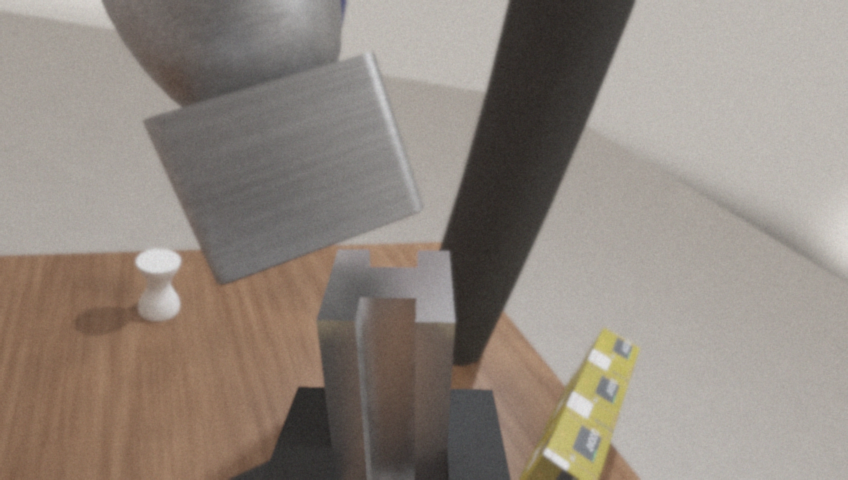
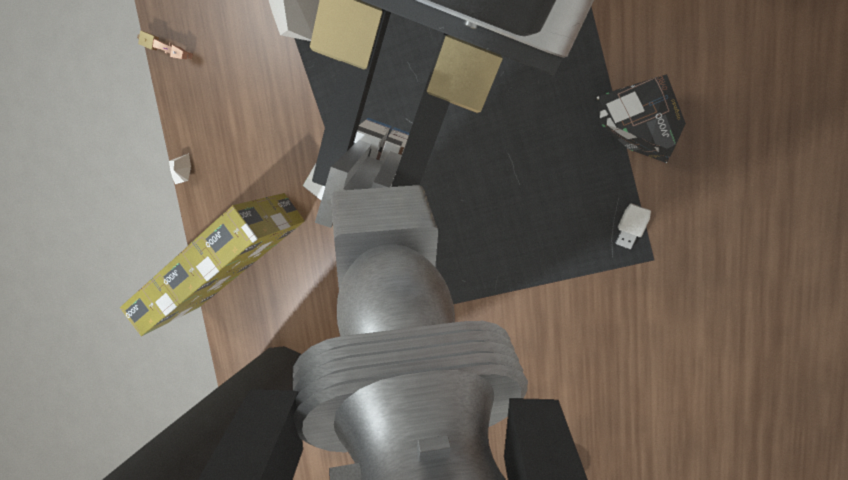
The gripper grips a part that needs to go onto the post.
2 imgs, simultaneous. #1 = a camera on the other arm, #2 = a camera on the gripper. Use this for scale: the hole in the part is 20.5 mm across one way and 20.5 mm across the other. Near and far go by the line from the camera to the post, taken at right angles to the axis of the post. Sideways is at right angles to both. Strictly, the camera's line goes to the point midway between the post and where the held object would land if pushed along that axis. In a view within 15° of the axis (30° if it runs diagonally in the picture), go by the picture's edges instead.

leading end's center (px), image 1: (320, 231)
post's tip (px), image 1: (390, 281)
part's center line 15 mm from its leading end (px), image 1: (282, 134)
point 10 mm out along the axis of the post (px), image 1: (388, 226)
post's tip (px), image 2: (351, 205)
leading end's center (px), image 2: (378, 224)
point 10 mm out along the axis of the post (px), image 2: (346, 214)
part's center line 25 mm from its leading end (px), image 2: (389, 281)
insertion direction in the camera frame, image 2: [0.03, -0.35, 0.93]
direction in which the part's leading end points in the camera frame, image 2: [-0.19, -0.64, 0.74]
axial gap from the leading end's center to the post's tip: 8.9 mm
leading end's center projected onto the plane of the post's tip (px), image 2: (381, 216)
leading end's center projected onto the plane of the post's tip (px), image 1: (325, 280)
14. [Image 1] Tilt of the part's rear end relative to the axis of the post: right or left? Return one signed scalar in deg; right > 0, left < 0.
-15.9
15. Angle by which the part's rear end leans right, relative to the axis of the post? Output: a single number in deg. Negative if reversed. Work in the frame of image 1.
-15.9
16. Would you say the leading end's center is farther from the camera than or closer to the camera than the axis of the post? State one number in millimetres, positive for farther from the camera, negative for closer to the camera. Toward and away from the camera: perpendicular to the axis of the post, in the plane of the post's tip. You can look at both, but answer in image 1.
+1.7
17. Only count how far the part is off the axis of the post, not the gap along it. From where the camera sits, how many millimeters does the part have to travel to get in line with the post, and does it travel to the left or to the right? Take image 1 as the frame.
10.2 mm, to the right
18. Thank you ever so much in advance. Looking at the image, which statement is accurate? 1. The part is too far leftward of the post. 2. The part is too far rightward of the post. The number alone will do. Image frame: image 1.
1
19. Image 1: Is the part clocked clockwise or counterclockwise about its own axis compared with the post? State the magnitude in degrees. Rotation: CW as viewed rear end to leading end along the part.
18.7 degrees counterclockwise
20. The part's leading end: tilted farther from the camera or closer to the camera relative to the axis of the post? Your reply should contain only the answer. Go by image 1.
closer
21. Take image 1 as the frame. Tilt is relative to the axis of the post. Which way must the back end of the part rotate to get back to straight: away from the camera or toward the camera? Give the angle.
Toward the camera, 17.7°
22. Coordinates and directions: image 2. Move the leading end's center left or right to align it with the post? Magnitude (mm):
10.2 mm left
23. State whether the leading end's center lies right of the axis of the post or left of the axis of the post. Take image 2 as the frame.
right
